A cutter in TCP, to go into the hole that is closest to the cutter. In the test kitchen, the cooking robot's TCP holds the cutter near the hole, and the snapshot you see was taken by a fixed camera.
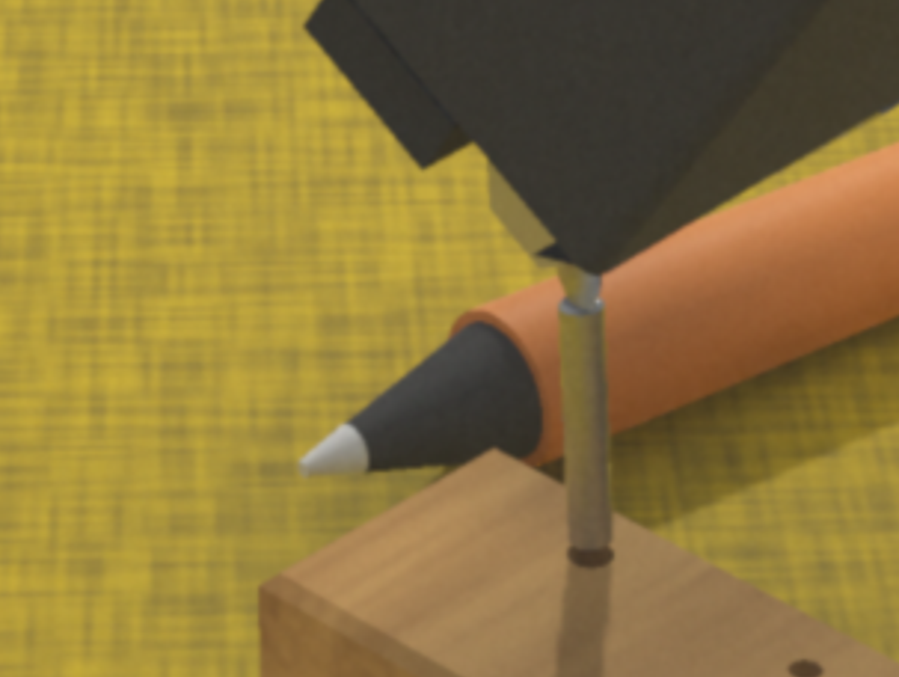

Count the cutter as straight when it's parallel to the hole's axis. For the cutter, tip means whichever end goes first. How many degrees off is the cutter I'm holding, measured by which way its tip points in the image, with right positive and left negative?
4°
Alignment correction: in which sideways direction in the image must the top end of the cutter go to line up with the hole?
Right
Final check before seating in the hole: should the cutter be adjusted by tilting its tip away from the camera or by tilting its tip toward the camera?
It should be adjusted by tilting its tip 3° away from the camera.
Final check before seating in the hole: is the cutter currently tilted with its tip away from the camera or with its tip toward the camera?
It is tilted with its tip 3° toward the camera.
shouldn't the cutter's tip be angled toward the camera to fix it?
no
